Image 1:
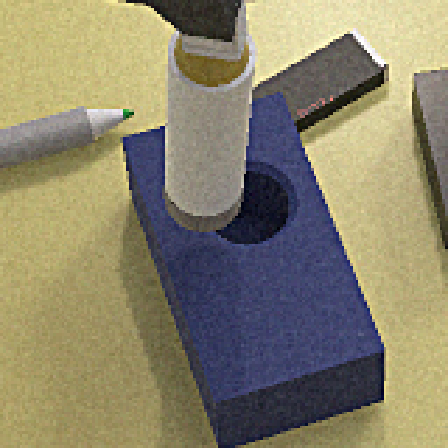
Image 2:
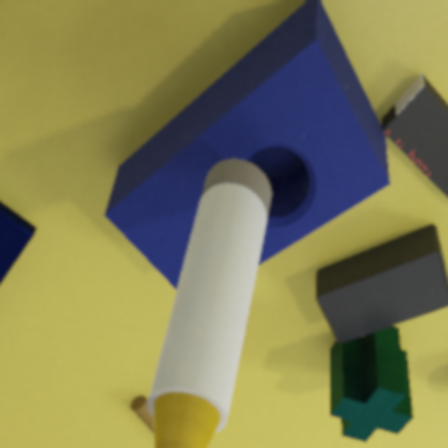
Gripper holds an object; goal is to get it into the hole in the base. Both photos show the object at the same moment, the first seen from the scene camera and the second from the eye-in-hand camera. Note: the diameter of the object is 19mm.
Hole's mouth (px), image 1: (246, 203)
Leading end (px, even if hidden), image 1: (203, 198)
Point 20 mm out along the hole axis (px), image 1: (244, 161)
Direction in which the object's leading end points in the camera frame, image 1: [-0.09, 0.43, 0.90]
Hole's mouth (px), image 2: (274, 188)
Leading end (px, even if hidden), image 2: (238, 189)
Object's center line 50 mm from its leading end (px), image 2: (207, 326)
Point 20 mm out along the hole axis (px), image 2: (271, 228)
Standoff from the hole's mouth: 14.3 mm
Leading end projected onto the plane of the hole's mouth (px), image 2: (241, 161)
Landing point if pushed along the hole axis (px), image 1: (205, 227)
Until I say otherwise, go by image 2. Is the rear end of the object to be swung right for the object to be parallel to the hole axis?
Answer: Yes
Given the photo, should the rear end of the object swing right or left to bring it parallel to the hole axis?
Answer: Right
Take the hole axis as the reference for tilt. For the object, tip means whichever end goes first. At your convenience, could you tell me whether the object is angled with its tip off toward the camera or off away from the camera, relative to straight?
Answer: Toward
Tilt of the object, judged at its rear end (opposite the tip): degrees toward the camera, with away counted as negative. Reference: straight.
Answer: -7°
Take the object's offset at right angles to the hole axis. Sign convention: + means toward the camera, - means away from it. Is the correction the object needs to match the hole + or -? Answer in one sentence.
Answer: The correction is -.
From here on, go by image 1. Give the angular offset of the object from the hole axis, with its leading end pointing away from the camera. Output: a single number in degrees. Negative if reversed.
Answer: 7
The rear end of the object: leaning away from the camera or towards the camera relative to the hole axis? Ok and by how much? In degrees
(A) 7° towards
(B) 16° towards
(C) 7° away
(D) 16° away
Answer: A
